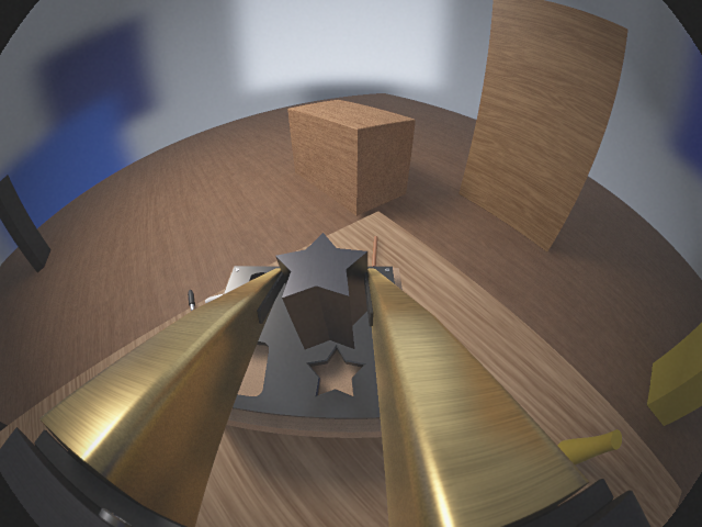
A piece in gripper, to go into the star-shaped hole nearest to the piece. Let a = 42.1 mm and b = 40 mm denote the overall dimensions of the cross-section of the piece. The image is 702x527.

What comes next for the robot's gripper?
Swing the piece's rear end 3° right and 3° towards the camera, pivoting on its bottom. Move the piece 1.8 mm left and 9.0 mm towards the camera. Then push it straight in.
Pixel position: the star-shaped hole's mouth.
[335, 372]
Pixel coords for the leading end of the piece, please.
[331, 321]
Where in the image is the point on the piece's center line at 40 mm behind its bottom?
[320, 270]
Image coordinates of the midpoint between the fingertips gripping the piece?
[324, 273]
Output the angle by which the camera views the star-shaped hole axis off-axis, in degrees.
19°
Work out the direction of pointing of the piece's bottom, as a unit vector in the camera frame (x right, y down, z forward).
[0.06, 0.72, 0.69]
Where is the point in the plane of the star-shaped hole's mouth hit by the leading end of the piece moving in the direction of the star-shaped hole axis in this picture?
[336, 361]
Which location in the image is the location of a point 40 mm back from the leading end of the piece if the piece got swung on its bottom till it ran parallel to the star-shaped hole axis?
[325, 273]
